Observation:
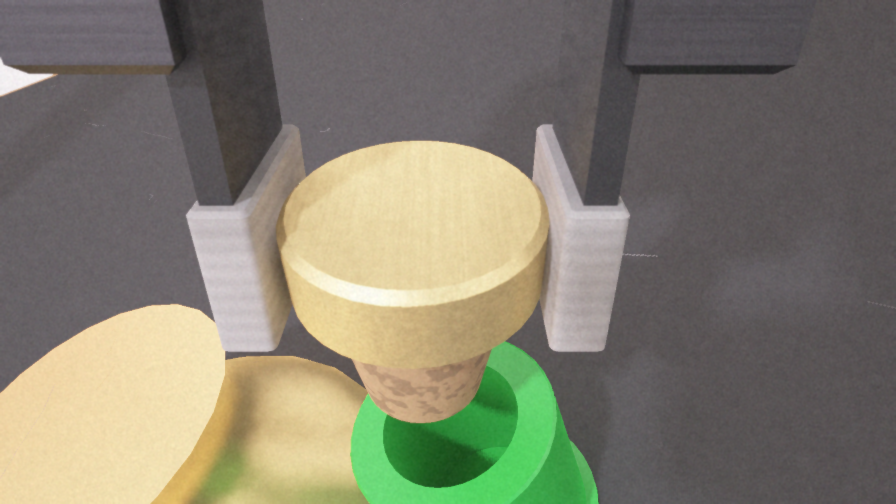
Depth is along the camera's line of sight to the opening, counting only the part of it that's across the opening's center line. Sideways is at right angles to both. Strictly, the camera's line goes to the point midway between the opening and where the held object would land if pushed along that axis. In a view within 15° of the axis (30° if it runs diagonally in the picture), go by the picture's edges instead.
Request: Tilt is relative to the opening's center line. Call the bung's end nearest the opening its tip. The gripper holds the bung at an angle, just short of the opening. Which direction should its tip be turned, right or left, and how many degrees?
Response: Right, 16 degrees
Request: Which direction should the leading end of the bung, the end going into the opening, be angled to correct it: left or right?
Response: right
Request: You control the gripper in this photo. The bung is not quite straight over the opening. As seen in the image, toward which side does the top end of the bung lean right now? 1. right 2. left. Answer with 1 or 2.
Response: 1
